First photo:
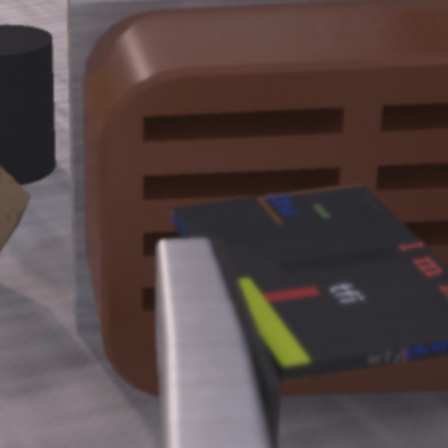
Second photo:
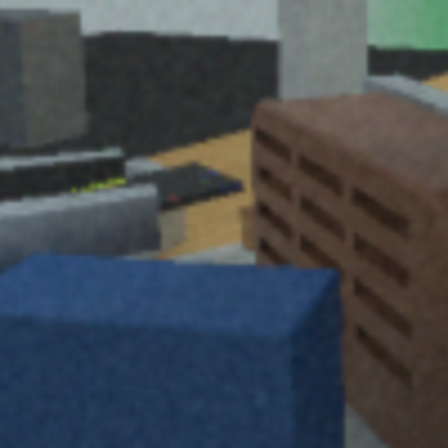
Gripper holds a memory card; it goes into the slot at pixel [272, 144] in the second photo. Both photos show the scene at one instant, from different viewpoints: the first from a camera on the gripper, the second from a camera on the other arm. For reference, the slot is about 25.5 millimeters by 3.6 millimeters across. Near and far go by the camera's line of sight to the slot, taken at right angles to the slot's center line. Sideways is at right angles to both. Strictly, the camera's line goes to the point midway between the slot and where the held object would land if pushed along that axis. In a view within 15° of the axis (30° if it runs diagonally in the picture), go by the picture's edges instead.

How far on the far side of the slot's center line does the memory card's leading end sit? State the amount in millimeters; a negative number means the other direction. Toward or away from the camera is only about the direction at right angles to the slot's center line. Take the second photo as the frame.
1
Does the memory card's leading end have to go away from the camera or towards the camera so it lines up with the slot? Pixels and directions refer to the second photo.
towards
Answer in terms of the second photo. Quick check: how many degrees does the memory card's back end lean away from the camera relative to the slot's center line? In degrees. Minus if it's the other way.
-10
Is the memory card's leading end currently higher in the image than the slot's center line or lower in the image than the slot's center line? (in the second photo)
lower
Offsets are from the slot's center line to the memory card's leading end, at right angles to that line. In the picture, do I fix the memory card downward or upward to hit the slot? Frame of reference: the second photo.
Fix it upward in the picture.
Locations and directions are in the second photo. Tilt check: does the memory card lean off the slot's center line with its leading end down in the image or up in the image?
up
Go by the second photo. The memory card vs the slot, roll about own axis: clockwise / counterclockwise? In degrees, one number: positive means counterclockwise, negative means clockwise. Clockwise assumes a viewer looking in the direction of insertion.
0
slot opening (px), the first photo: [242, 124]
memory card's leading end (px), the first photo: [266, 201]
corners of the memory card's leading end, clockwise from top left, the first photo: [171, 207], [360, 181], [358, 196], [170, 222]
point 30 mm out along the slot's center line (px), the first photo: [299, 224]
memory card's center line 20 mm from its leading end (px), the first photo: [341, 290]
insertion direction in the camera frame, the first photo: [0.03, -0.37, 0.93]
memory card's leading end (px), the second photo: [219, 175]
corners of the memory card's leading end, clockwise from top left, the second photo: [194, 161], [244, 181], [246, 191], [195, 170]
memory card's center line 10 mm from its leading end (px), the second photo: [175, 186]
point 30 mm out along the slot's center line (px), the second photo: [132, 157]
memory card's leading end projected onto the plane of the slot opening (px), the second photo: [274, 170]
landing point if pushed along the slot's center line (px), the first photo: [246, 163]
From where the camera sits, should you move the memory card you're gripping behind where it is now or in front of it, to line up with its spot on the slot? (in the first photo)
In front
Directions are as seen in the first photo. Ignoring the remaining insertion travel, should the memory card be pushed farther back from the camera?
No.
